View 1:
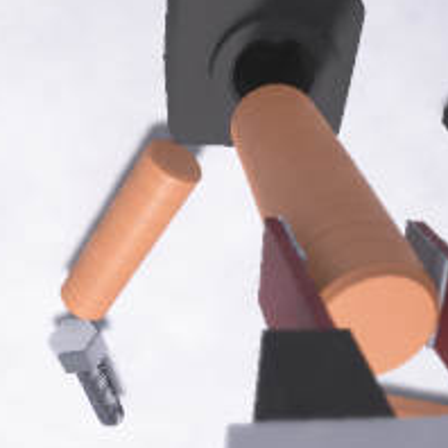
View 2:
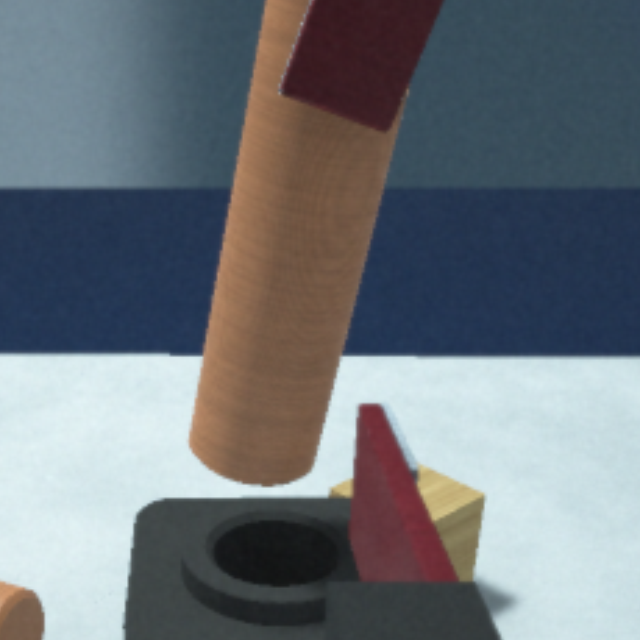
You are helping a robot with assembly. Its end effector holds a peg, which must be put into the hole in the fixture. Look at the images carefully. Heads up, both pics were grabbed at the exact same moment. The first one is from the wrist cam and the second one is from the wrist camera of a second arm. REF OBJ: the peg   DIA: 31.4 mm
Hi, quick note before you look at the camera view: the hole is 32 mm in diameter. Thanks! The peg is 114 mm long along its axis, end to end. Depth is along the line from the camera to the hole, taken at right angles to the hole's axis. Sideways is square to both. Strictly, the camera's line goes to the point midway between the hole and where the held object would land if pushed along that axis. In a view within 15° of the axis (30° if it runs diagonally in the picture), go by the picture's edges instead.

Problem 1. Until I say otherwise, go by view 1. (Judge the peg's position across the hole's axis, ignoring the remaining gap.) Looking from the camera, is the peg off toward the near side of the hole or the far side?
Far side
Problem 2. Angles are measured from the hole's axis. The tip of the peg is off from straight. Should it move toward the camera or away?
toward
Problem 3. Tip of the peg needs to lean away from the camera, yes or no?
No
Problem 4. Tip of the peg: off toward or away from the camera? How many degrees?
Away, 8.3°
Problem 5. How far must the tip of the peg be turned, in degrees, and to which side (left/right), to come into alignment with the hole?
4.9 degrees, right
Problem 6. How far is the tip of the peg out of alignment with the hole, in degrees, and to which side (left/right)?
4.9 degrees, left
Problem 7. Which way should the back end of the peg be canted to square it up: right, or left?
It should be canted left.
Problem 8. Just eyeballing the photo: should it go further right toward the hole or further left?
It should go further right.
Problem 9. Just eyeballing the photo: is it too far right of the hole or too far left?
It's too far left.
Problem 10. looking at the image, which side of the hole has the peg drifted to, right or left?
left
